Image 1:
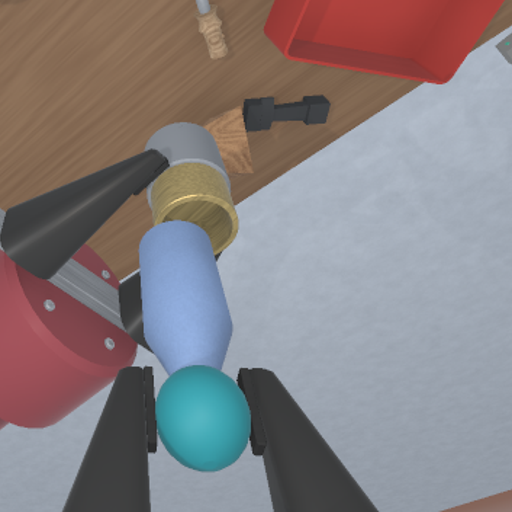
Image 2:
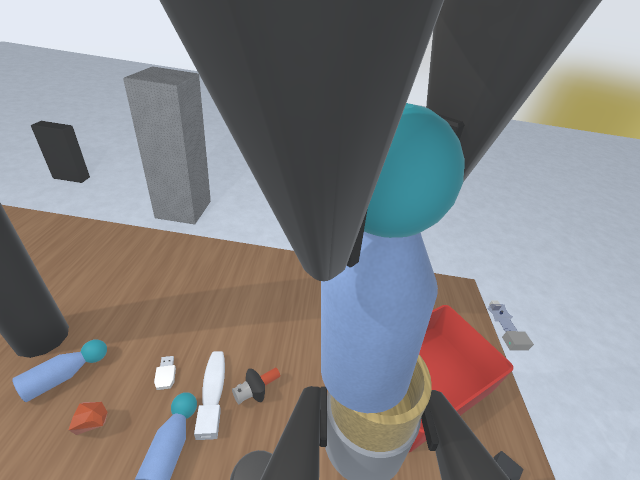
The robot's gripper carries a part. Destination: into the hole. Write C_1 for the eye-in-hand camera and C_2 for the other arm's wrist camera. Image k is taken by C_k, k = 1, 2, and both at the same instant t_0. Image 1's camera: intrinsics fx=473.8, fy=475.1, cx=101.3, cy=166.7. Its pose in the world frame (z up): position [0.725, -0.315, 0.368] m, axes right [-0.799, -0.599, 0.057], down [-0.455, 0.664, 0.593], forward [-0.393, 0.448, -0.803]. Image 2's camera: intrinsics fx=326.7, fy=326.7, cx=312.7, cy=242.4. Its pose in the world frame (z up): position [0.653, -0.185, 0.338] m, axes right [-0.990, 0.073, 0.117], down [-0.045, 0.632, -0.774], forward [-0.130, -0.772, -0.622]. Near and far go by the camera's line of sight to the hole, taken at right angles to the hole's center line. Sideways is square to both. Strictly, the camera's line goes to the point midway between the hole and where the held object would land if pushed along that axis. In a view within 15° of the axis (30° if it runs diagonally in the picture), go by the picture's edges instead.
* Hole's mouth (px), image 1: (196, 229)
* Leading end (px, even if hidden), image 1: (174, 248)
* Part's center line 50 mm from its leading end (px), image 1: (194, 371)
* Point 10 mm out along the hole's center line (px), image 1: (200, 247)
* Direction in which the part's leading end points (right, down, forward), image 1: [0.03, -0.51, 0.86]
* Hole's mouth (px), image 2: (381, 372)
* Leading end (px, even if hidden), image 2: (364, 369)
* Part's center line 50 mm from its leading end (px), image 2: (384, 230)
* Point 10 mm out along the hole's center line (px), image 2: (386, 356)
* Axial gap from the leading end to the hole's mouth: 11.9 mm
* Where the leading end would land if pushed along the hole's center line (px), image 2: (360, 389)
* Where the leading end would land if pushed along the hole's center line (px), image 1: (171, 227)

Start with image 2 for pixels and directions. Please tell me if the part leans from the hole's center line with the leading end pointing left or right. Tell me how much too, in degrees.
Right, 2 degrees

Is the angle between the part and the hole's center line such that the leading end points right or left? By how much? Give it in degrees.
Right, 2 degrees

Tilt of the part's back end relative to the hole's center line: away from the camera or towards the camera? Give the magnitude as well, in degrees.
Away, 1 degree

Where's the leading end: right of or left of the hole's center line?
Left

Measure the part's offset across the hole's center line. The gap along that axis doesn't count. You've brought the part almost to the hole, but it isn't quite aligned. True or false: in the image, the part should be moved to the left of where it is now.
False

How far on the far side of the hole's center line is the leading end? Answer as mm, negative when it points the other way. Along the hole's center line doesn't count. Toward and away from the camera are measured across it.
-7.9

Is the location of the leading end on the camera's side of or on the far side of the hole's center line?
Camera's side
